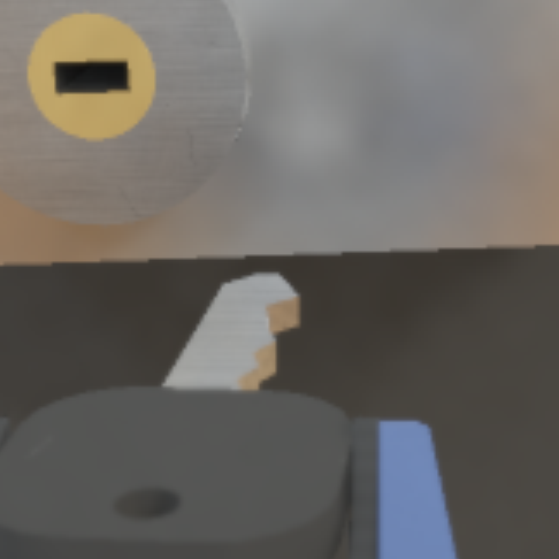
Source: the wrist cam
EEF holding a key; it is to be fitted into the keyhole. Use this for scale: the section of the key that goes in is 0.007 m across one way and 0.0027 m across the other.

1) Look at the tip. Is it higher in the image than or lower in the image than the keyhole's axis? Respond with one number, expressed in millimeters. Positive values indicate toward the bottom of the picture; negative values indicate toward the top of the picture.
15.2

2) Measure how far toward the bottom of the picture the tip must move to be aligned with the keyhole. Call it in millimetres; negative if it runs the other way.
-15.2

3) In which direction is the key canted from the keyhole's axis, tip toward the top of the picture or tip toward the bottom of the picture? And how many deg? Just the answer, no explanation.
0.3° down

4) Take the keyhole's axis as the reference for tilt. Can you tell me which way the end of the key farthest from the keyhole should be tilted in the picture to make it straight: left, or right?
Right

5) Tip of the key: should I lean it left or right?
Left.

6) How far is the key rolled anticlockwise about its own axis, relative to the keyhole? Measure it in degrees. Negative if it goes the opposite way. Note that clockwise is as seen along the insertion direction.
-2.4

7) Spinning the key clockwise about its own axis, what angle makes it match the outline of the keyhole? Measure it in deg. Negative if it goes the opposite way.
-2.4

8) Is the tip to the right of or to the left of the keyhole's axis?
Right

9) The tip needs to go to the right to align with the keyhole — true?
No

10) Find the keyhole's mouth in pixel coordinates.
(91, 76)

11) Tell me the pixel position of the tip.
(268, 288)

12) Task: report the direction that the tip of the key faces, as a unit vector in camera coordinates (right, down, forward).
[0.07, -0.29, 0.95]

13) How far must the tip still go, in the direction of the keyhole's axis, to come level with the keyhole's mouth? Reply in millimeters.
22.4 mm

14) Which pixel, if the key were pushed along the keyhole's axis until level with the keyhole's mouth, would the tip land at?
(288, 220)

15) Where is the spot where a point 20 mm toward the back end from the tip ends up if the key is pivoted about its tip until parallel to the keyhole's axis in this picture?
(245, 371)

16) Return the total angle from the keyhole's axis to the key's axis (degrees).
3.7
